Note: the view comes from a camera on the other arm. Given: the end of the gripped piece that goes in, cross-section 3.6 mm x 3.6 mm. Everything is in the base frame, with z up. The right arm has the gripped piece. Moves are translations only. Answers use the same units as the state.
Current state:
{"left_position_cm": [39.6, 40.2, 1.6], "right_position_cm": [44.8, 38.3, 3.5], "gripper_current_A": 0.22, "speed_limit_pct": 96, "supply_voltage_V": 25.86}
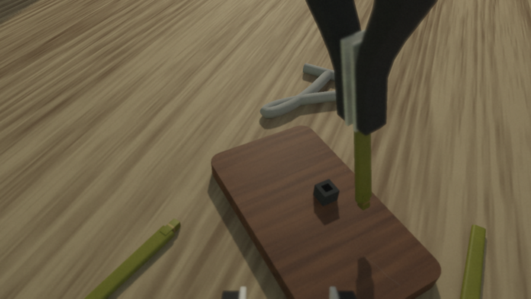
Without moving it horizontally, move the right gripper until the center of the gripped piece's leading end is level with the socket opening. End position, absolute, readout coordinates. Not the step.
[44.8, 38.3, 3.0]

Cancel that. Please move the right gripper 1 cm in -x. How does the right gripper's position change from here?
[-1.0, 0.0, 0.0]
